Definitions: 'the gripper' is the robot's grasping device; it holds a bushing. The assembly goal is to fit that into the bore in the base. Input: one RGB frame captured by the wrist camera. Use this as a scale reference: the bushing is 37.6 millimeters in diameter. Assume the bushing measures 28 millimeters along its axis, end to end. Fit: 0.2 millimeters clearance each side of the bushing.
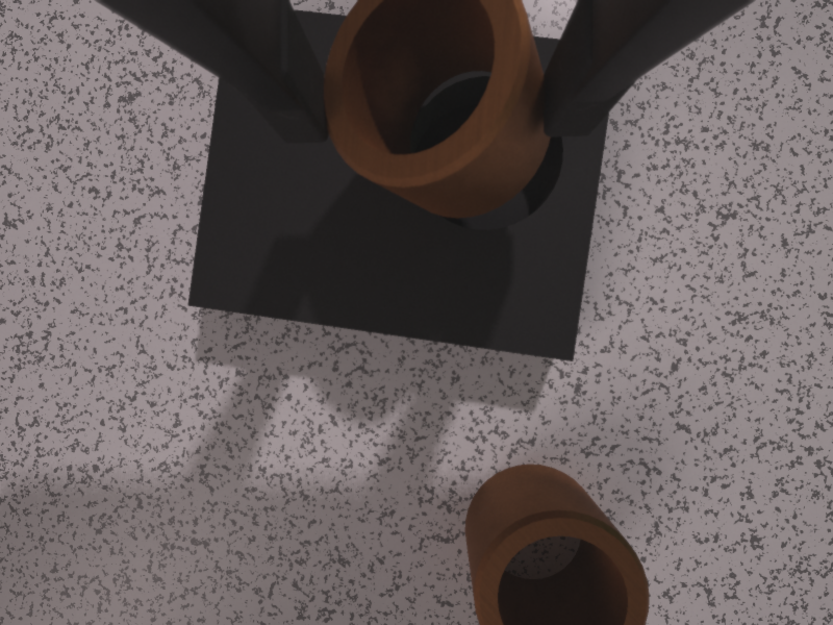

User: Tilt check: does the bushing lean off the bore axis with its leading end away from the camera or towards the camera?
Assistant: Away

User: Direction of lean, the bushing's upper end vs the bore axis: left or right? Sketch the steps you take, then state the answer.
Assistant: Leading end at (465, 134)
20 mm back along its center line: (431, 93)
If it were straight, that would be at (473, 86)
The difference has a component of 39.9 px left
At about 5.54 px/mm, that's 39.9 / 5.54 = 7.2 mm
Its upper end leans asin(7.2 / 20) = 21° that way, so its leading end points right
Final answer: Left
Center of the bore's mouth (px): (485, 153)
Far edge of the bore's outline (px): (503, 77)
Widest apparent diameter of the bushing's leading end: 179 px
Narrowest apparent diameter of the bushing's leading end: 149 px
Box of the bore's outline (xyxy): [408, 76, 563, 229]
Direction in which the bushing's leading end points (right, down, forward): [0.42, -0.02, 0.91]
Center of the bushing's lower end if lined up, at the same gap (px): (489, 138)
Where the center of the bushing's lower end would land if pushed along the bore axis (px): (462, 149)
